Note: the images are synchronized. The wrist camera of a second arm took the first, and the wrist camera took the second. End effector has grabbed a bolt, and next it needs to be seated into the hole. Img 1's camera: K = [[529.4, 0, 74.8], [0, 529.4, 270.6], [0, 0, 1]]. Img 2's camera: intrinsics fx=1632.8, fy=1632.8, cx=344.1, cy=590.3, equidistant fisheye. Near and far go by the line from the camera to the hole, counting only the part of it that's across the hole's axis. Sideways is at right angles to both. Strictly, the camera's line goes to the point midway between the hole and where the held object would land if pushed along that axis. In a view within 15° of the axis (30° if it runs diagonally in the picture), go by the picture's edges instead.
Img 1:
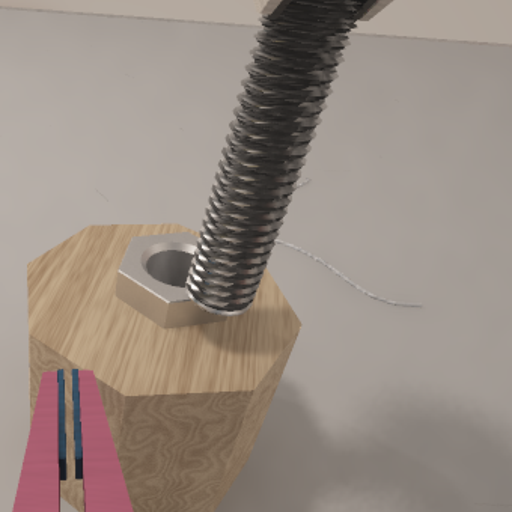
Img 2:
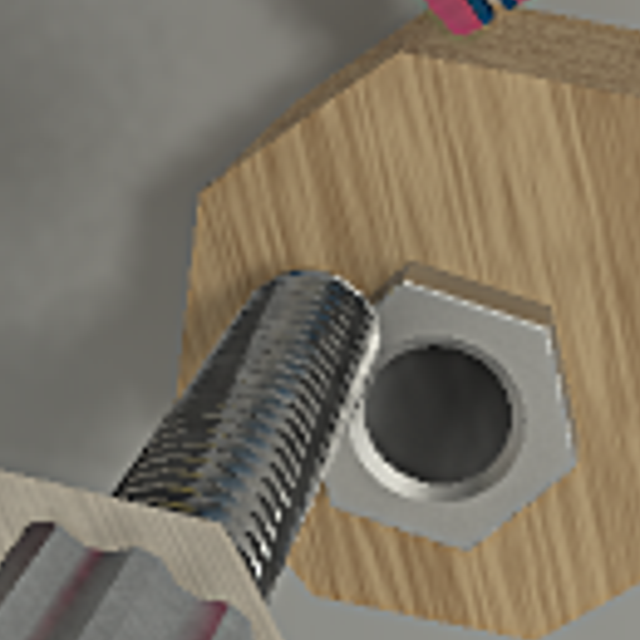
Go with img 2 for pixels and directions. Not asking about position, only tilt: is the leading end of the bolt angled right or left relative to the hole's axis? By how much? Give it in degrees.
right, 1 degree
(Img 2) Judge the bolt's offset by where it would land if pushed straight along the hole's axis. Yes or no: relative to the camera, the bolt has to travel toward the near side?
No
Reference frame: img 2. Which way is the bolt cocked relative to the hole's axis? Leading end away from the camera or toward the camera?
toward
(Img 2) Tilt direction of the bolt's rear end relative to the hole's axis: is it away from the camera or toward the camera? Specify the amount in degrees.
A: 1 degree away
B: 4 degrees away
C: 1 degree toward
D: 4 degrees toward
B
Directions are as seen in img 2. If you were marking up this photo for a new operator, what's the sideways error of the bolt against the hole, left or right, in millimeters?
Left, 20.4 mm
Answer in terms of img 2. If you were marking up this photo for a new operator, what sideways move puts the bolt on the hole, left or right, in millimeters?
Right, 20.4 mm
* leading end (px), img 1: (217, 295)
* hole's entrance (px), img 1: (179, 263)
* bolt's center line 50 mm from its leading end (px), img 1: (271, 130)
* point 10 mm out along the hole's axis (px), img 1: (184, 237)
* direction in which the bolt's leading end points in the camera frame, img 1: [-0.10, 0.81, 0.58]
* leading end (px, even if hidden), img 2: (312, 333)
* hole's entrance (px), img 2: (436, 421)
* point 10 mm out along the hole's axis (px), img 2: (428, 448)
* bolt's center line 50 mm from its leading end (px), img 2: (216, 499)
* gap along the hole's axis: 3.2 mm
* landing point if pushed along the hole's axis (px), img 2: (316, 326)
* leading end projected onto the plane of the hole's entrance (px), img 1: (215, 304)
